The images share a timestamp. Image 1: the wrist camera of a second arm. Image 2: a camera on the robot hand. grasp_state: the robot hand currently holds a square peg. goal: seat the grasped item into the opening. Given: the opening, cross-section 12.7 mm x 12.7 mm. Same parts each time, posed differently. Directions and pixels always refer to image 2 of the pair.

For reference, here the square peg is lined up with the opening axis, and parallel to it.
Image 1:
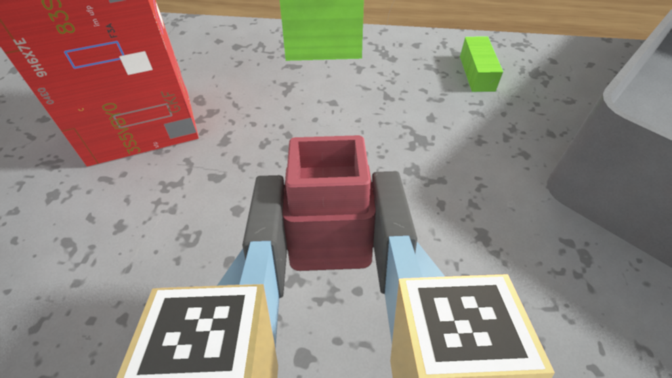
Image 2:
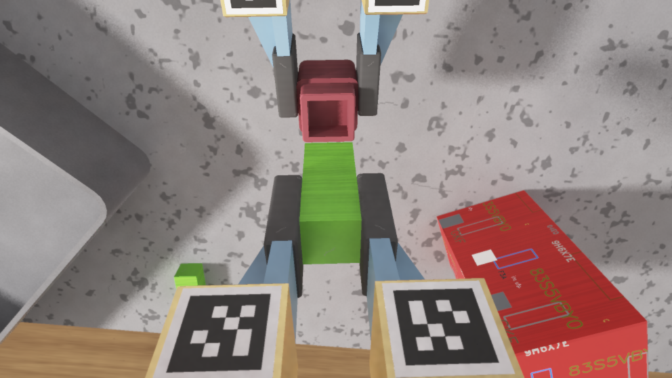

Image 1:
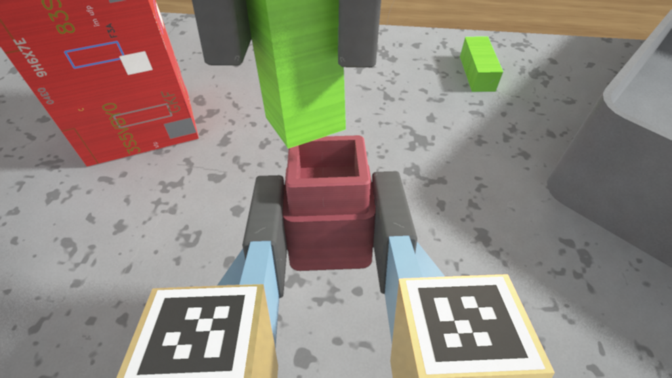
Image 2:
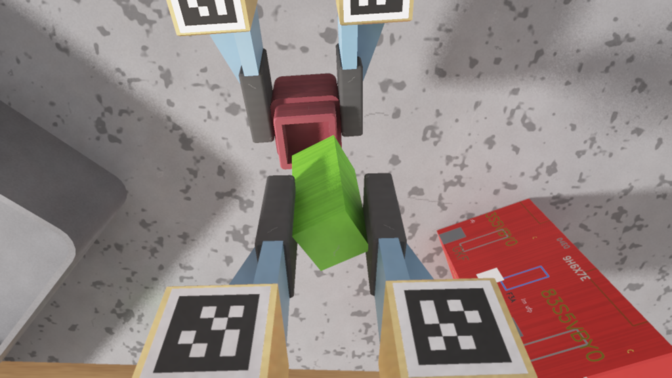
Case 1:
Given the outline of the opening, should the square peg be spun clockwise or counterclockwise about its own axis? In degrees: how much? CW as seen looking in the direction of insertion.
Clockwise, 25 degrees
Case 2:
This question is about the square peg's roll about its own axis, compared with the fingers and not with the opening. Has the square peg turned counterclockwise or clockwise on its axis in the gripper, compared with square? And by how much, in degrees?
Counterclockwise, 27 degrees
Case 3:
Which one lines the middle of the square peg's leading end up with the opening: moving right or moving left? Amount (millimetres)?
Left, 4.4 mm
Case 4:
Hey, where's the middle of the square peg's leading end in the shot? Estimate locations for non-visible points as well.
(323, 162)

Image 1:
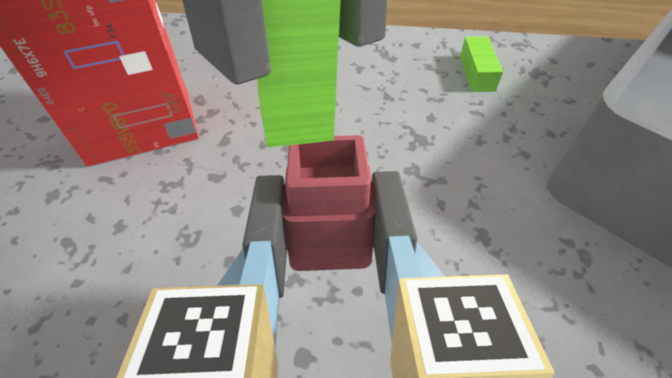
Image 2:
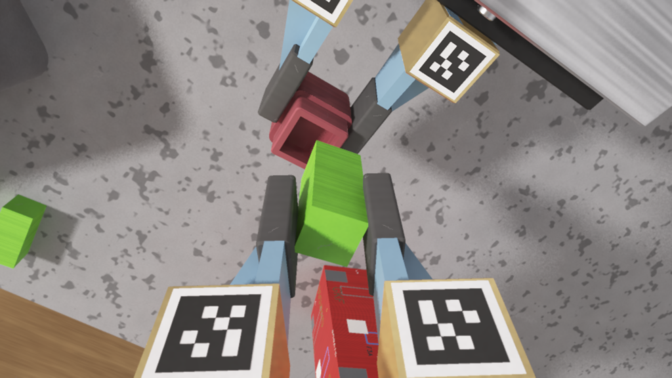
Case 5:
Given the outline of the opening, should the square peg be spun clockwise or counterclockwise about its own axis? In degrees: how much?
Clockwise, 11 degrees
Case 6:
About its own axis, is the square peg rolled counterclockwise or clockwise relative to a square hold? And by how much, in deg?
Clockwise, 22 degrees
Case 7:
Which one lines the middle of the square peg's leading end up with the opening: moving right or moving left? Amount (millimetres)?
Left, 6.0 mm
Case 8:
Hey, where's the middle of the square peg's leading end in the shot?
(330, 167)
